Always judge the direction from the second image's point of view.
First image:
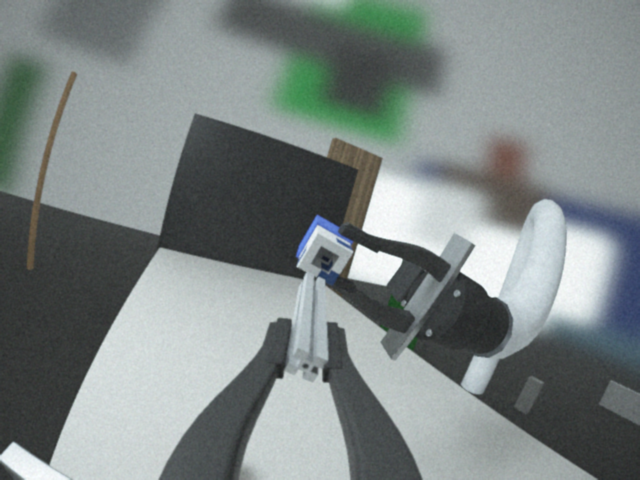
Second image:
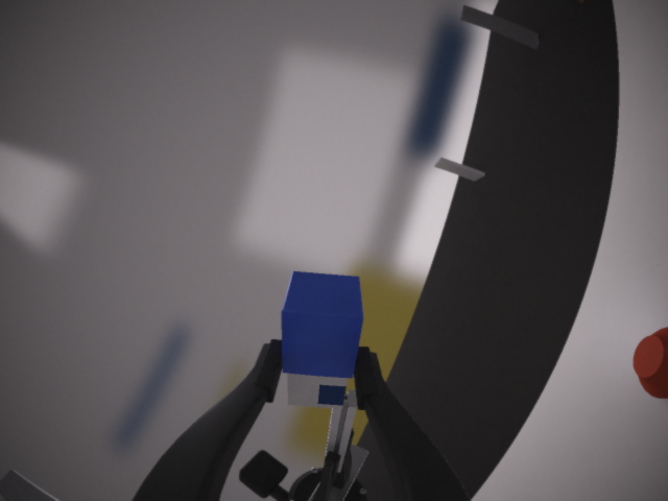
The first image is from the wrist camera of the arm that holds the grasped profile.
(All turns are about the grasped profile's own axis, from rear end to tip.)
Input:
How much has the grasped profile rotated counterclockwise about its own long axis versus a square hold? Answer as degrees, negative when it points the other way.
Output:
22
